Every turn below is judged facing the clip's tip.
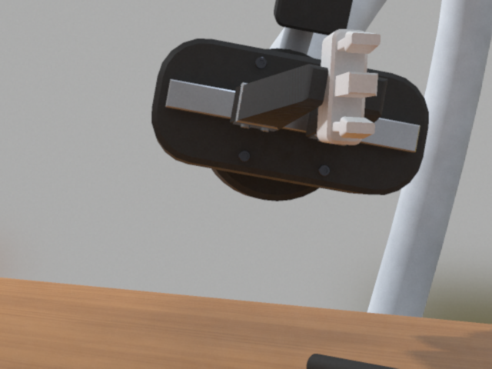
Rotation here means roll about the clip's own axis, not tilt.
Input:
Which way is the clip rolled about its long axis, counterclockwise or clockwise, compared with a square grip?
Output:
counterclockwise

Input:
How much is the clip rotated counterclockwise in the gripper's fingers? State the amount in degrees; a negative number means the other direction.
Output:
7.2
